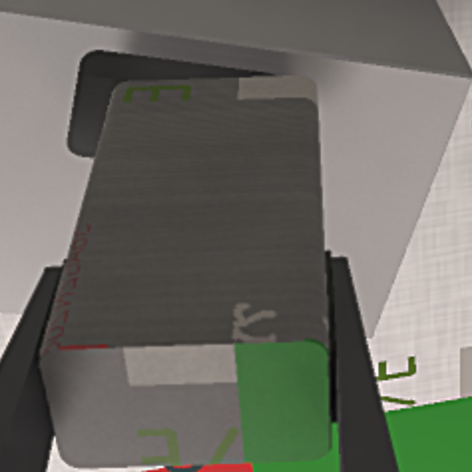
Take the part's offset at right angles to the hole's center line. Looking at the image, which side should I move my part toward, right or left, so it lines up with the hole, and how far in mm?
Left, 7.6 mm
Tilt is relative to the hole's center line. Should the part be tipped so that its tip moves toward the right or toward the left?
Its tip should move toward the left.
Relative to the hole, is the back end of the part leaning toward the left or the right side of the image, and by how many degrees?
Toward the left side, 7 degrees
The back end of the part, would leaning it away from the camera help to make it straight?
Yes
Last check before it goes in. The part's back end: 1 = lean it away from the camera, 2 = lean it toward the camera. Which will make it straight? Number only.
1
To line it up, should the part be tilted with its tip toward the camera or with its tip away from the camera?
Tilt it 2° with its tip toward the camera.
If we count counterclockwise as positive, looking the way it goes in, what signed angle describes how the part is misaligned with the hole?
16°
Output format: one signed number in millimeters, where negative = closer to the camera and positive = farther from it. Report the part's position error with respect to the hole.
0.9
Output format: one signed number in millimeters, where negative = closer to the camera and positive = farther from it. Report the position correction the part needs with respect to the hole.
-0.9
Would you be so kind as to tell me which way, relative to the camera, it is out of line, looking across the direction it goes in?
Away from the camera
